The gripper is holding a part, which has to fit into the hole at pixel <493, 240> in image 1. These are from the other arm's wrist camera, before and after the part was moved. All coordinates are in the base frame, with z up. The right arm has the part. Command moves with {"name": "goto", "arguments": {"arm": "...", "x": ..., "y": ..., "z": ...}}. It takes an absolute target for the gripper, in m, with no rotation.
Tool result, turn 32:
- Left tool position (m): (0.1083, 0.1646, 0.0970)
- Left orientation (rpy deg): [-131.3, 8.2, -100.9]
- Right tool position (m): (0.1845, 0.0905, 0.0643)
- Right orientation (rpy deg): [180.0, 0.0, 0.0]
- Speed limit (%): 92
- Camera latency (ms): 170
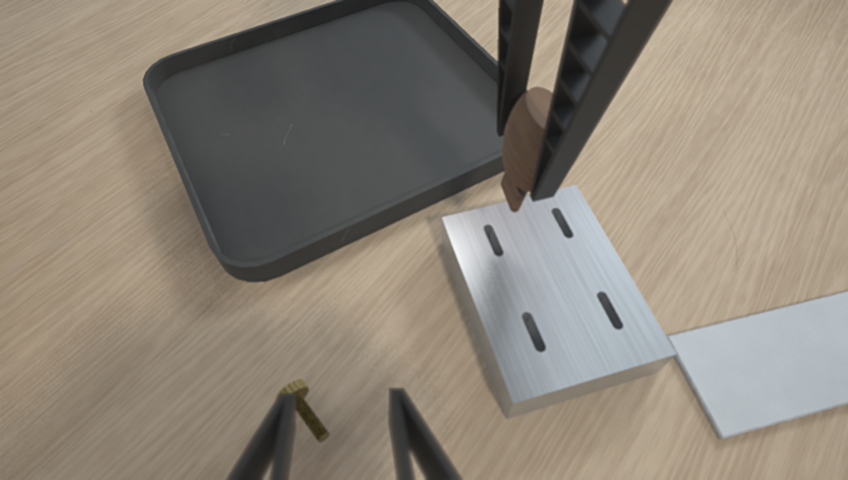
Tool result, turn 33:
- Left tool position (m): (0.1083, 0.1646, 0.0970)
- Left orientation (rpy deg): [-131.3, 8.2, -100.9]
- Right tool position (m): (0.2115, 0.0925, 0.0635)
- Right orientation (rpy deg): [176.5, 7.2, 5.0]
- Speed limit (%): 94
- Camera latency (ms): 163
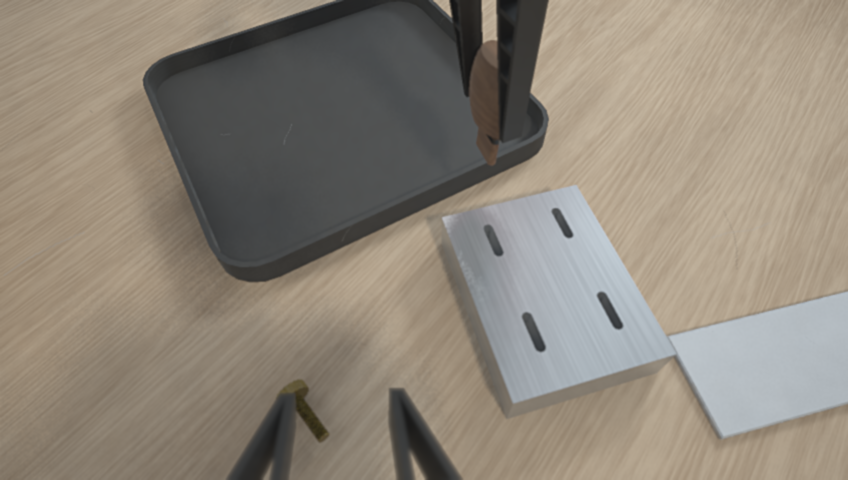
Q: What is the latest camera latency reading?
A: 163 ms
